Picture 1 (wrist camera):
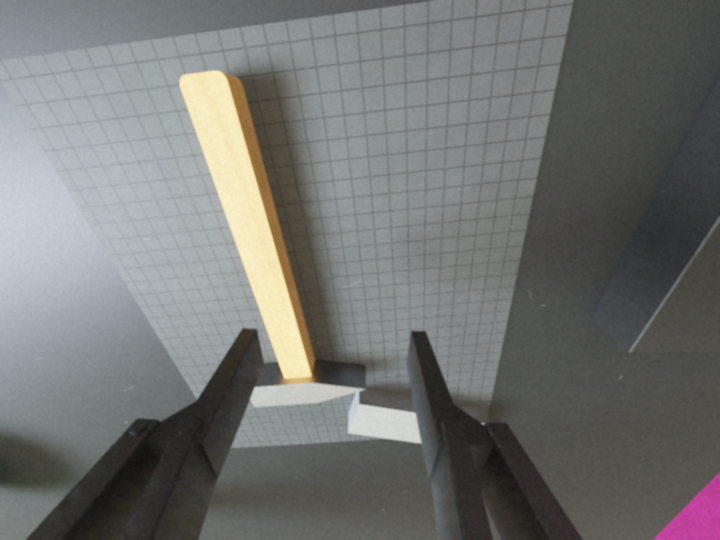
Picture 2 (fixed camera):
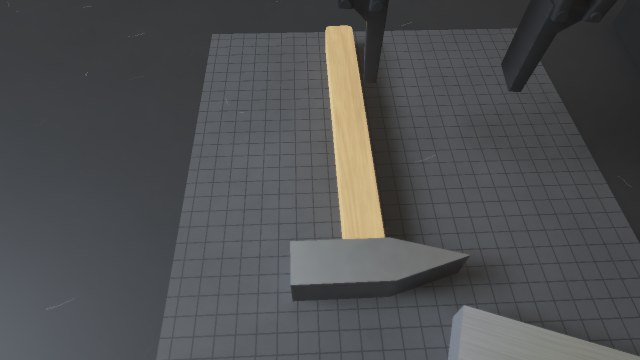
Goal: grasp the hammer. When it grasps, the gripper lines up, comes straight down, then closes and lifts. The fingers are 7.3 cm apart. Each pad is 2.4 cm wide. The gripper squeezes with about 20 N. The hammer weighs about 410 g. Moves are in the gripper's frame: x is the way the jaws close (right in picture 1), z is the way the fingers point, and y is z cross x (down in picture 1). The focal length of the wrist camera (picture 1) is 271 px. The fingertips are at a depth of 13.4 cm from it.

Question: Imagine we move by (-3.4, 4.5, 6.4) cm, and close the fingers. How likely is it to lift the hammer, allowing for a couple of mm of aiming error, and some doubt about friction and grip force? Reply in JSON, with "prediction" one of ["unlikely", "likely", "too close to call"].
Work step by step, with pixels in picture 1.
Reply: Open fingertips: (251, 327) and (345, 329)
Their height above the table: 0.6 cm
Way in: clear.
The fingers overlap it by 1.3 cm from their tips.
Width at the pads: 2.2 cm
Once gripped, the pads press on it head-on.
Weight: about 410 g
Center of mass: (295, 369), 3.9 cm horizontally from the middle of where it's gripped
The pads can hold that.
Answer: {"prediction": "likely"}
